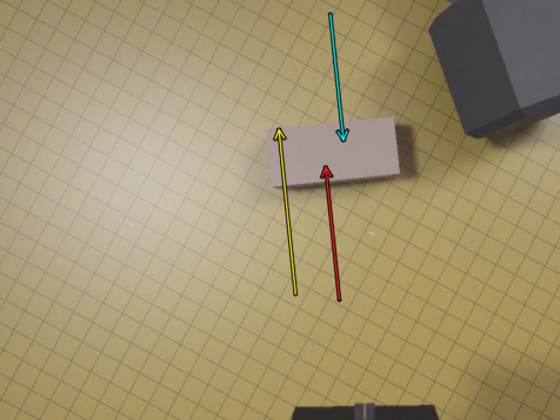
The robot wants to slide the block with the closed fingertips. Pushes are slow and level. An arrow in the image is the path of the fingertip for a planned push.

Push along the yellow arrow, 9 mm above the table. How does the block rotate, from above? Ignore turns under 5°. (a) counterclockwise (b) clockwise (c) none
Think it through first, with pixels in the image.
The push goes from (295, 294) to (278, 129).
In the image, it goes mostly up.
The center of mass is at (333, 154).
The push's line passes left of the center of mass.
Pushing up, left of the center of mass, turns it clockwise.
Answer: b
